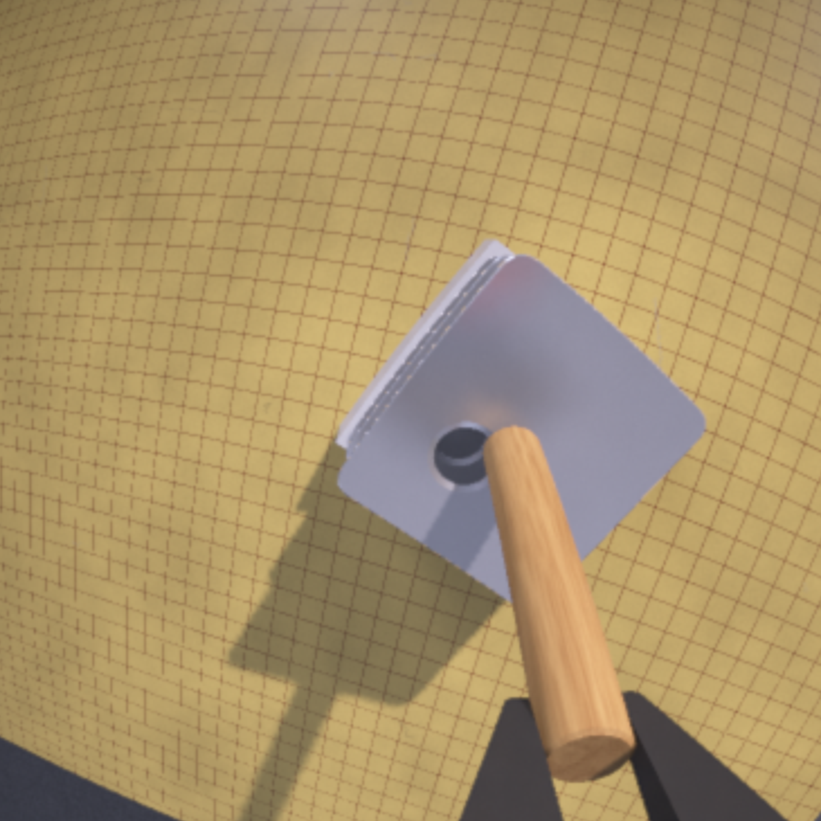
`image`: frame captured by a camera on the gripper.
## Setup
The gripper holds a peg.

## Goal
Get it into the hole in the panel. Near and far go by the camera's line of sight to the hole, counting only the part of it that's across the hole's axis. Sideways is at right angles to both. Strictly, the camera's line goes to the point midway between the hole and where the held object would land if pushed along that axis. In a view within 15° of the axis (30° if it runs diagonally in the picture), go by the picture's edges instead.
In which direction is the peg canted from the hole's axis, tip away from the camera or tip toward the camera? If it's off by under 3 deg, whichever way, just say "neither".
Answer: toward
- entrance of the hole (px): (465,457)
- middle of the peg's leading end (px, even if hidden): (511,450)
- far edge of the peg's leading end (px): (519,471)
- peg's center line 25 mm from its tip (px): (527,506)
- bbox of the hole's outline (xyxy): [433, 428, 496, 486]
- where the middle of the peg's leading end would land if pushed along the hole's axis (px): (510,449)
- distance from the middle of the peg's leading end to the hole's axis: 11.6 mm
